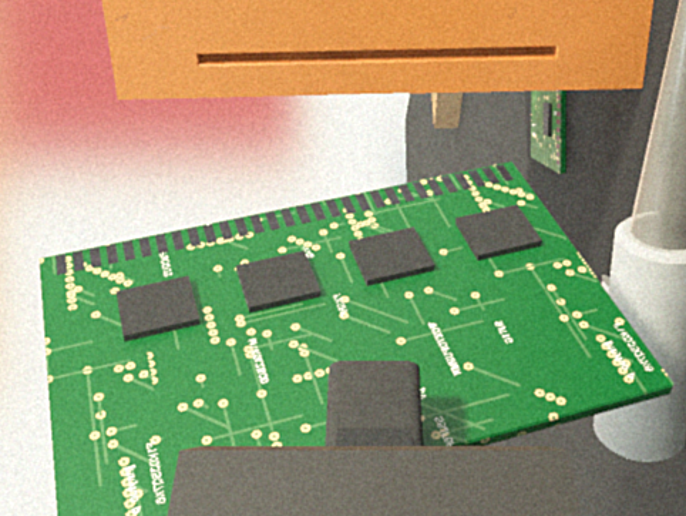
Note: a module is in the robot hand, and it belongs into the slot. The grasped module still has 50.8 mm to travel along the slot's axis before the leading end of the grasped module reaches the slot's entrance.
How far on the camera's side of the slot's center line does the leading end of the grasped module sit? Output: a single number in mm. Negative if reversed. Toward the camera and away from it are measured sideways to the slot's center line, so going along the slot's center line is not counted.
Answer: -2.7

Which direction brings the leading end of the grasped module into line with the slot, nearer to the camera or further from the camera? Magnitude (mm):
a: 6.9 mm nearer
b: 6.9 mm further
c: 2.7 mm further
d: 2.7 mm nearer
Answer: d

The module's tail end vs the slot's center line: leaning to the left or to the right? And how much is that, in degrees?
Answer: right, 18°

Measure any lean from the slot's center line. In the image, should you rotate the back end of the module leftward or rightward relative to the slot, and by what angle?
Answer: Leftward, 18°

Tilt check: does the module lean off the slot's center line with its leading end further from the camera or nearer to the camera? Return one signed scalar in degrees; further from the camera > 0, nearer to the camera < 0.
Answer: -9

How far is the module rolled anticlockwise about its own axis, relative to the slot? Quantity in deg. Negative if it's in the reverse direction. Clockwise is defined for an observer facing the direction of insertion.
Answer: 1
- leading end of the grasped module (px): (289, 210)
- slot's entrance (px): (377, 55)
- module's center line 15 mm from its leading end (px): (320, 287)
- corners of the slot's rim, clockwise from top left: (202, 54), (552, 47), (551, 57), (203, 64)
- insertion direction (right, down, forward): [-0.02, -0.48, 0.88]
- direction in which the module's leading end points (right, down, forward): [-0.31, -0.60, 0.74]
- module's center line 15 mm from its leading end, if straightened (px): (281, 275)
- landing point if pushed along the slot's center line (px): (307, 67)
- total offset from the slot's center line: 12.5 mm
